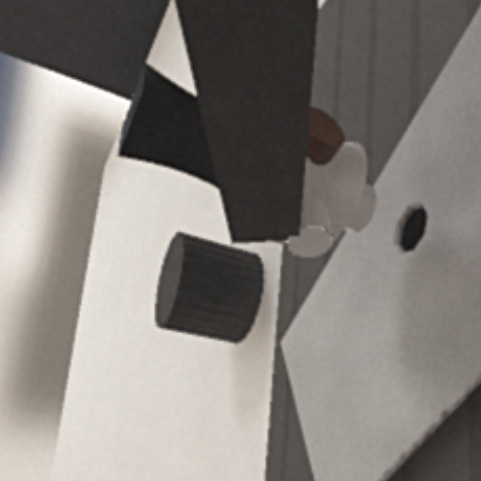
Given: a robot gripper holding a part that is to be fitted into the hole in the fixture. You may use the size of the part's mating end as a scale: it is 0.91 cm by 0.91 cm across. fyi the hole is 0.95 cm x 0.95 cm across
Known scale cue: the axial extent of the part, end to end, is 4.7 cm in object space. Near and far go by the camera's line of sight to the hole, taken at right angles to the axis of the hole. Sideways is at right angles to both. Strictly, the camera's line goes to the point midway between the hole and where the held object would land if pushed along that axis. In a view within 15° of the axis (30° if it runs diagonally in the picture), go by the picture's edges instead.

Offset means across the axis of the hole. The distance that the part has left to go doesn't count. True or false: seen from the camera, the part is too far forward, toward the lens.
False

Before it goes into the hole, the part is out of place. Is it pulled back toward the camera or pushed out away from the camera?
Pushed out

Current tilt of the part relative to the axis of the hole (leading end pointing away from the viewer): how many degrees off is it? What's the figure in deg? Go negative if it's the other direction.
1

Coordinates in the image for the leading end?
(363, 210)

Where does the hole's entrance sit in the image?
(410, 228)

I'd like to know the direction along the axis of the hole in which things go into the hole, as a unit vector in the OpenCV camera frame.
[0.87, 0.16, 0.46]

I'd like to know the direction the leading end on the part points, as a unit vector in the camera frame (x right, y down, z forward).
[0.85, 0.20, 0.49]

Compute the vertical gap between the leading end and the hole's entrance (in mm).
11

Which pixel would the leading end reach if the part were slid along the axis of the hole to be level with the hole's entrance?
(406, 225)

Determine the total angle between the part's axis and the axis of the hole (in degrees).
3
